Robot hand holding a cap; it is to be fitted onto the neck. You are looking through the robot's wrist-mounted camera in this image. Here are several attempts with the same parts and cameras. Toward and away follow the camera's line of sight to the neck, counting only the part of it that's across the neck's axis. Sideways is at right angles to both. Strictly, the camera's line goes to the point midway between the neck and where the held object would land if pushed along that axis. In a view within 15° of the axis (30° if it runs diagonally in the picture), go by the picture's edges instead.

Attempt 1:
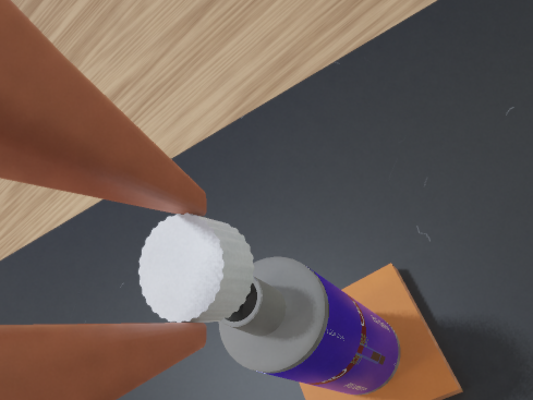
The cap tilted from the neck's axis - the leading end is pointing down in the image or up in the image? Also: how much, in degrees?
Up, 11°
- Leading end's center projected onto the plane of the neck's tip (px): (266, 299)

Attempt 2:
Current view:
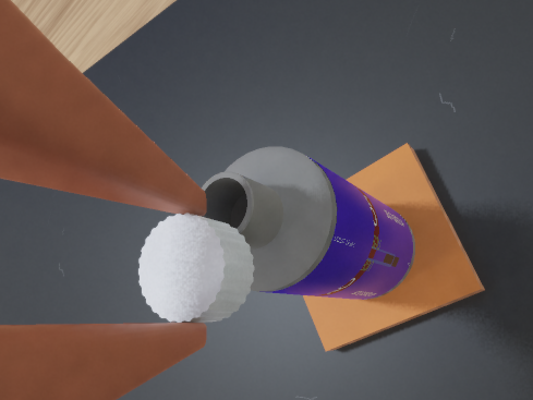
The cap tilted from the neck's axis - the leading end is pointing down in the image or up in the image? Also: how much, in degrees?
0°
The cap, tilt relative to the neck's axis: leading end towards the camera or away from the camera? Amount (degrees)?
0°
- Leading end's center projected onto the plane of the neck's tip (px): (210, 272)

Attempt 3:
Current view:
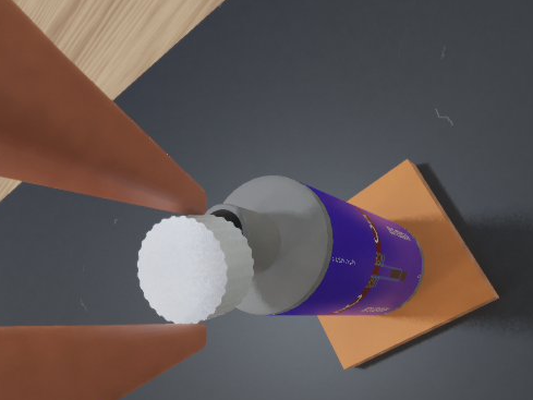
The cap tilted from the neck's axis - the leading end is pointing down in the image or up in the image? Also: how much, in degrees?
Up, 9°
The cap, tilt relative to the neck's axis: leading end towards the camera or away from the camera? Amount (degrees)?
Away, 8°
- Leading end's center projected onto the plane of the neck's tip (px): (220, 267)
